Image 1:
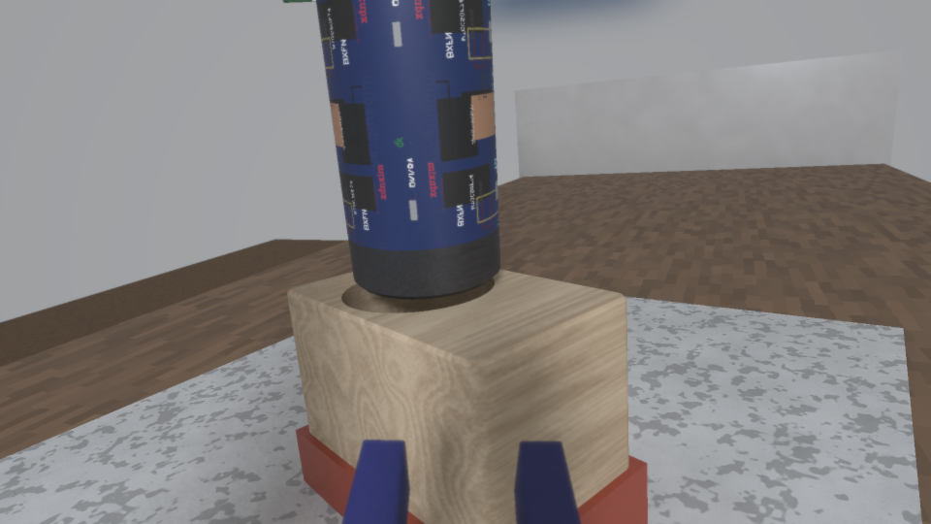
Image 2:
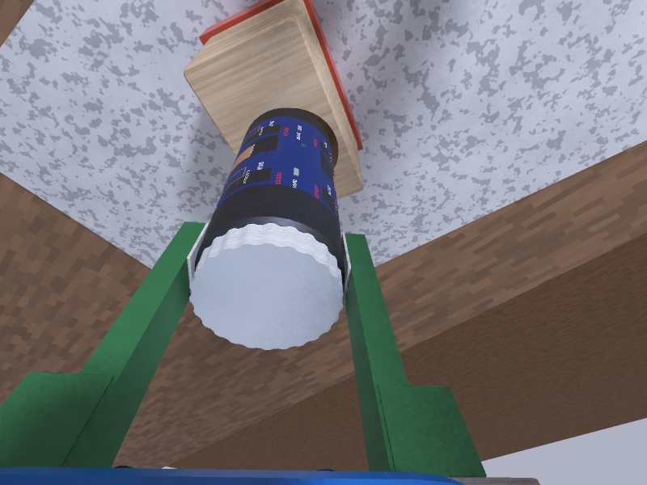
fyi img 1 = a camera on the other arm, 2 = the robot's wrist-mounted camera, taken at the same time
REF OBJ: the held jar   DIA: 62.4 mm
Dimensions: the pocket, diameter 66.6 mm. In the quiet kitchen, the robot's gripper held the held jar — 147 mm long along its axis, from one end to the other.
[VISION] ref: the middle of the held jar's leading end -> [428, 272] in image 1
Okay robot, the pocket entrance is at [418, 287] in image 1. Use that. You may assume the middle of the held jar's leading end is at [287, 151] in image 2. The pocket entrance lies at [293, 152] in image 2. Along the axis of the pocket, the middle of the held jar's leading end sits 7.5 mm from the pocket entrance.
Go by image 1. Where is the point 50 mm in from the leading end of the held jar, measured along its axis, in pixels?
[417, 154]
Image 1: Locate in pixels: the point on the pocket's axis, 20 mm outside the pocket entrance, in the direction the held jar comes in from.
[414, 242]
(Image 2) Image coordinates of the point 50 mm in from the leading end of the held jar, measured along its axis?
[283, 184]
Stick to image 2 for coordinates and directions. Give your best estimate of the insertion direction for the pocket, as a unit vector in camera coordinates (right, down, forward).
[-0.02, -0.68, 0.73]
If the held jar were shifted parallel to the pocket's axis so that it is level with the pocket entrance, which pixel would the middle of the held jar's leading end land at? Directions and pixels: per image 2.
[288, 146]
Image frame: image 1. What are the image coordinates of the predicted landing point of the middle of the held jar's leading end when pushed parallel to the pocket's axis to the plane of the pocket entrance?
[429, 288]
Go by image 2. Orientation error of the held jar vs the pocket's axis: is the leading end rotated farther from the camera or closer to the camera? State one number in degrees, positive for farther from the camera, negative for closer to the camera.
+6
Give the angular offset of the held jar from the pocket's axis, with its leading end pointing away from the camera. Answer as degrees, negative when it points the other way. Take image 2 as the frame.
+6
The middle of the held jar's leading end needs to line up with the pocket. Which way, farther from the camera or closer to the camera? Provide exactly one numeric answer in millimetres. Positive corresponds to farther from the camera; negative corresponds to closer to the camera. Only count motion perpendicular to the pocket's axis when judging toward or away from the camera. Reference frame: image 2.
+4
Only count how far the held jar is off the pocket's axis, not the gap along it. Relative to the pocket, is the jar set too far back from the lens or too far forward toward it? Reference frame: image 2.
Too far forward toward the lens, 4 mm.
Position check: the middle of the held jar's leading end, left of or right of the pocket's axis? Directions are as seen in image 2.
Left
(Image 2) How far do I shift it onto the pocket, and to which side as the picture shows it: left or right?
4 mm to the right
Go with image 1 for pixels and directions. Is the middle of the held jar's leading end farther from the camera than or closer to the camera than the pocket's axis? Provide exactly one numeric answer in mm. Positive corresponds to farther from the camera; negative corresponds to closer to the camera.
-4
